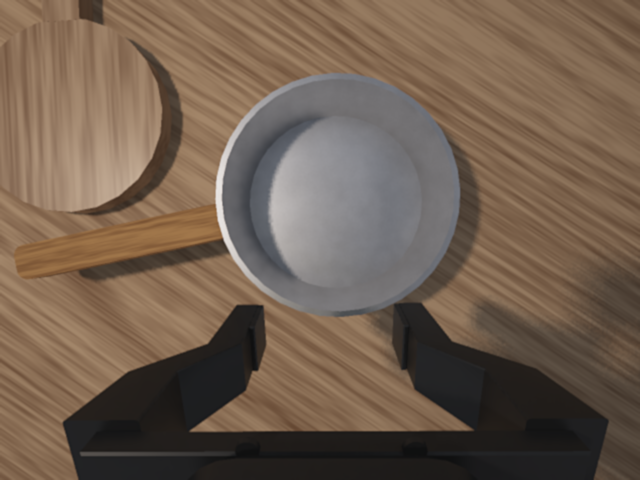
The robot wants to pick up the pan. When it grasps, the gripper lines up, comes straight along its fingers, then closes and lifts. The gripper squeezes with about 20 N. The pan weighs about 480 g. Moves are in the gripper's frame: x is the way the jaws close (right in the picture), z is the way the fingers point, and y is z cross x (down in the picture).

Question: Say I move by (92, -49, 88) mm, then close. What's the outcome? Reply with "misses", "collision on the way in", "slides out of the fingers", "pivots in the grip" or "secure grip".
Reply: pivots in the grip

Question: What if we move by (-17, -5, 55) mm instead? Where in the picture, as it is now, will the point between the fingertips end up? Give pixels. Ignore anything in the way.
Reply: (299, 267)

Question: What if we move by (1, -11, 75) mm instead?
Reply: (329, 247)

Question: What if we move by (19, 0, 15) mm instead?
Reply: (370, 307)

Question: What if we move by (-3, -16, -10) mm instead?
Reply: (319, 300)
